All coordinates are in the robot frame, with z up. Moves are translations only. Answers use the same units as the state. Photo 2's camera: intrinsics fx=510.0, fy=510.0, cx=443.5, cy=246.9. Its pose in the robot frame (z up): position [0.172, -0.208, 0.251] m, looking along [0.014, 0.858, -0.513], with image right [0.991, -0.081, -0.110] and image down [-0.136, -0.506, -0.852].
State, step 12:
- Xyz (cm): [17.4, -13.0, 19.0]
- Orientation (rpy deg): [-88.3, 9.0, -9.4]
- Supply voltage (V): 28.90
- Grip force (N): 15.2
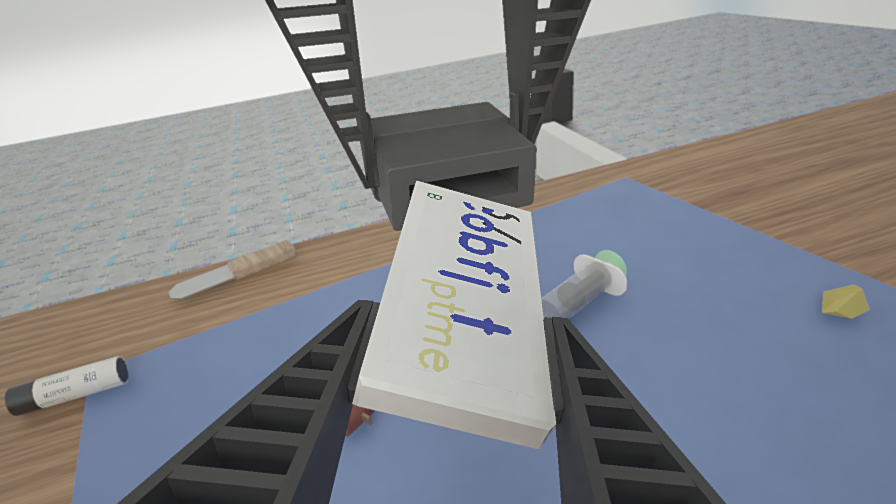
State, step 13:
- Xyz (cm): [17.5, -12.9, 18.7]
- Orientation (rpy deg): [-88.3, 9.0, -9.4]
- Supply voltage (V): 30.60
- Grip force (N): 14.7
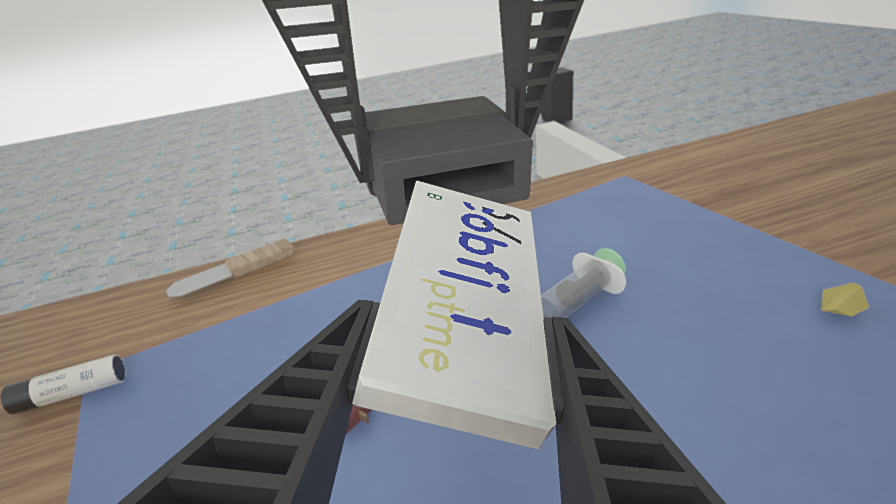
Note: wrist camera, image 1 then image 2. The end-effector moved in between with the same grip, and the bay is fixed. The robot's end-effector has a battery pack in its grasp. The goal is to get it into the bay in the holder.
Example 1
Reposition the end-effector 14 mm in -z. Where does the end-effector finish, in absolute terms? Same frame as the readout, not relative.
[17.5, -12.9, 17.3]
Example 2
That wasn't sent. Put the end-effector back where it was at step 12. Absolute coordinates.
[17.4, -13.0, 19.0]
